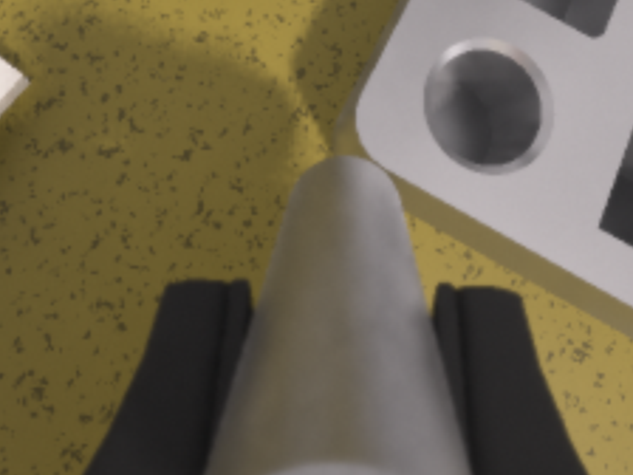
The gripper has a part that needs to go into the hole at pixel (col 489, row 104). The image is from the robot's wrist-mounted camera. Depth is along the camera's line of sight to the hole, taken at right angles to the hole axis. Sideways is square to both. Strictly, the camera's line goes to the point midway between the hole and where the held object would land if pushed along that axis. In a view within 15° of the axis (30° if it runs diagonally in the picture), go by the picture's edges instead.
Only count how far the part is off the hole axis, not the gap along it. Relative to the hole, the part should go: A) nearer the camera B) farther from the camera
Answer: B
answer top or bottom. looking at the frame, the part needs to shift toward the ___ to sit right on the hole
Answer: top
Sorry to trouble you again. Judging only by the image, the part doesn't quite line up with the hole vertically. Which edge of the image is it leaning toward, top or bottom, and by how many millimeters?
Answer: Bottom, 5.8 mm
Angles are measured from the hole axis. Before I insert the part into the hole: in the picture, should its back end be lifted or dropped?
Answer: Lifted
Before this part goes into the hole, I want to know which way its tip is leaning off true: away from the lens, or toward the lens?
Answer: Away from the lens
